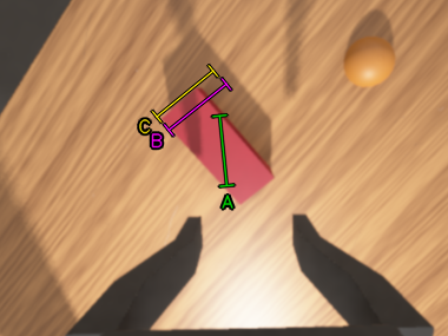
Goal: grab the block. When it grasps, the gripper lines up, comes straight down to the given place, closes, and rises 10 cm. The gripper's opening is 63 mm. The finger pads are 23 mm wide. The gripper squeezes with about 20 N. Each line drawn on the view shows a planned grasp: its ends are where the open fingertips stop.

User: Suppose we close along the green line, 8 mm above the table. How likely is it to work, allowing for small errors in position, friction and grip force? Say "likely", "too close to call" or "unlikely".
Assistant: unlikely
